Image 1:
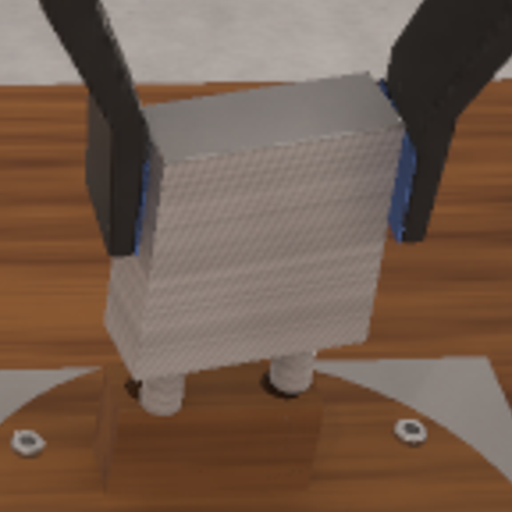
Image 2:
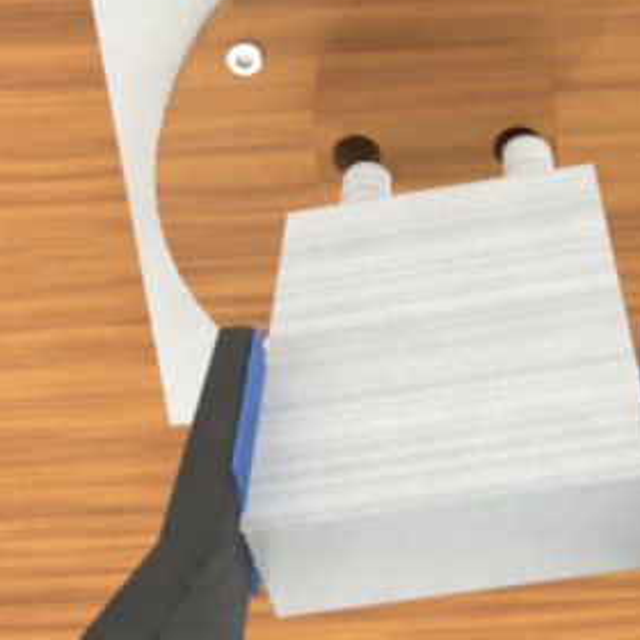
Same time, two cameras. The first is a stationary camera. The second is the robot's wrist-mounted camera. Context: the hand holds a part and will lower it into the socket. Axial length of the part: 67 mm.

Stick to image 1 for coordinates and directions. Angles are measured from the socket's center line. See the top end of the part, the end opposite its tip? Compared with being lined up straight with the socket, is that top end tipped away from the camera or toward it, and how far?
Toward the camera, 2 degrees.
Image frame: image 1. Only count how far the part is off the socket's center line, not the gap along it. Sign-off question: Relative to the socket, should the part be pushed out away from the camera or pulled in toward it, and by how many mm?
Out away from the camera, 2 mm
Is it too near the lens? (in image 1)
Yes
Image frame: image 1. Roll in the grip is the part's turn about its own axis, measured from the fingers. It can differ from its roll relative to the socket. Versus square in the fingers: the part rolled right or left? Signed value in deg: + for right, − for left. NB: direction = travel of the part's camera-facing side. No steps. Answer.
9
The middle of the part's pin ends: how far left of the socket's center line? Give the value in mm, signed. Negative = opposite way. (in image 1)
-2
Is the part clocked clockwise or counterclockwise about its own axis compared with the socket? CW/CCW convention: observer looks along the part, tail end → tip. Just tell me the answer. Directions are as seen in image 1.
counterclockwise
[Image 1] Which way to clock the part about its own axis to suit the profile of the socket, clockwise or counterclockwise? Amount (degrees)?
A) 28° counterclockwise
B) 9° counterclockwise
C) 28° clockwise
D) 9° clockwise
D
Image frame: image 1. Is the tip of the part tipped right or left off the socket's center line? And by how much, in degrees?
right, 1°
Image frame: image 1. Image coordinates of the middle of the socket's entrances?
[214, 386]
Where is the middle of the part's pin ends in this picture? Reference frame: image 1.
[225, 391]
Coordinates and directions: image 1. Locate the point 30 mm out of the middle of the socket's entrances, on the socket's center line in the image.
[237, 264]
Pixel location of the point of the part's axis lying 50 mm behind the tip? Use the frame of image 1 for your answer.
[257, 190]
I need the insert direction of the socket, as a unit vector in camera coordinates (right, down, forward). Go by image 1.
[-0.05, 0.85, 0.53]
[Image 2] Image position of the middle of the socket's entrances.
[437, 151]
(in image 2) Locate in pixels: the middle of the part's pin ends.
[446, 166]
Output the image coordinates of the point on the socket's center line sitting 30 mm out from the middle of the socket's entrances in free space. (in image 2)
[447, 280]
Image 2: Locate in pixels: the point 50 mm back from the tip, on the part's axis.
[455, 418]
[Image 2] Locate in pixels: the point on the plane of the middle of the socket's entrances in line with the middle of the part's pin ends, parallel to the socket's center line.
[446, 163]
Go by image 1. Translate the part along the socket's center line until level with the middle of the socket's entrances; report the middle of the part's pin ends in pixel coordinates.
[224, 394]
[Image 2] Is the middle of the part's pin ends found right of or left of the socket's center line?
right
